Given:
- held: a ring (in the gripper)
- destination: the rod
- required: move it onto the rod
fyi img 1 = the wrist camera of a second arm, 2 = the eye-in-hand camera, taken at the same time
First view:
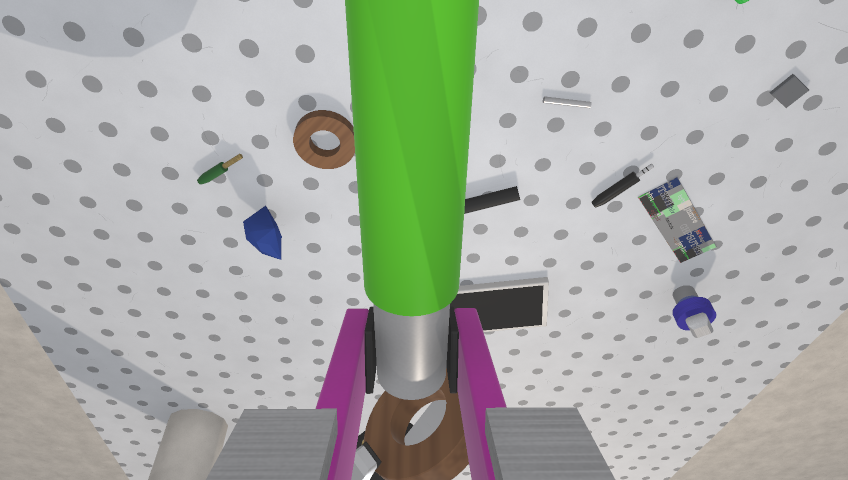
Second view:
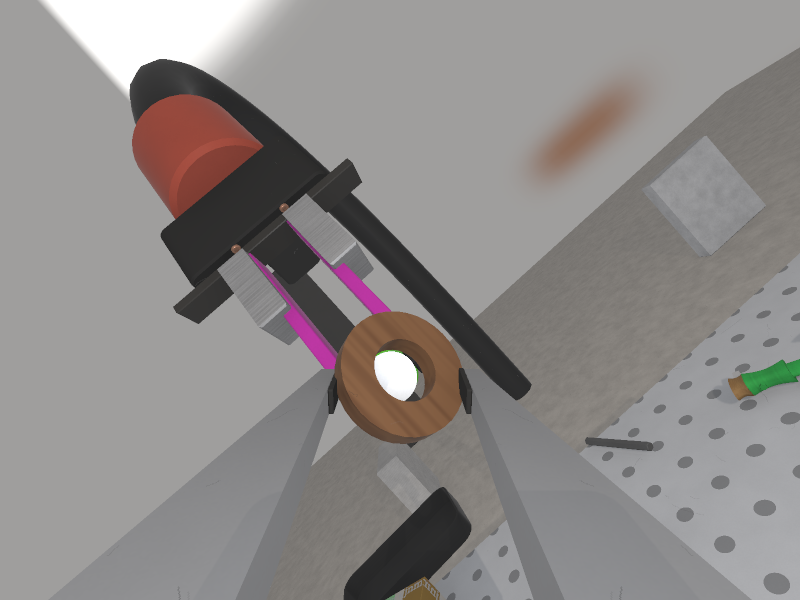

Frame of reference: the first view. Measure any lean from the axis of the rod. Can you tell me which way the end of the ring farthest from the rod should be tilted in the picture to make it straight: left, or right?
Left
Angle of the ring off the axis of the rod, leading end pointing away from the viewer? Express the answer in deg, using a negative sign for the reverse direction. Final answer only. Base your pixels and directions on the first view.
1.9
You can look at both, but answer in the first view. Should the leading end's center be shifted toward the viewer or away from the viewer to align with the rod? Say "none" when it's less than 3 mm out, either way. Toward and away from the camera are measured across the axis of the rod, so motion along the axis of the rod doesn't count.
none
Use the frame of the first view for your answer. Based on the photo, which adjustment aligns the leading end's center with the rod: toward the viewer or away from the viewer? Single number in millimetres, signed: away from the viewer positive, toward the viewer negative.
-1.0
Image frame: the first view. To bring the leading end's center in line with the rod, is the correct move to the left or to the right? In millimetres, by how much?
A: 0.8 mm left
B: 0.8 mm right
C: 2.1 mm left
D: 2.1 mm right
C
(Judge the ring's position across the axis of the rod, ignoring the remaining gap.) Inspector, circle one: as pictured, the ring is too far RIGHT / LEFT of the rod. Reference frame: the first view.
Right
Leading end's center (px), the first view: (417, 414)
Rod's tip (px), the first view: (411, 371)
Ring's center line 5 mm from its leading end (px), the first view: (425, 422)
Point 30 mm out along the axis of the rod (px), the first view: (411, 429)
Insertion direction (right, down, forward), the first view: [0.01, -0.81, -0.59]
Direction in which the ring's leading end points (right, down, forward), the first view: [-0.53, -0.70, -0.48]
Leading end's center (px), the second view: (396, 378)
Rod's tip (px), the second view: (391, 377)
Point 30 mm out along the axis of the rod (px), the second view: (389, 381)
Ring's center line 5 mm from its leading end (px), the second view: (401, 373)
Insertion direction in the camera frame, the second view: [0.00, 0.15, 0.99]
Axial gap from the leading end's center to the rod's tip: 22.9 mm
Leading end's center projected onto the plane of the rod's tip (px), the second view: (396, 376)
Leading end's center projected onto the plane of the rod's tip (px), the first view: (418, 368)
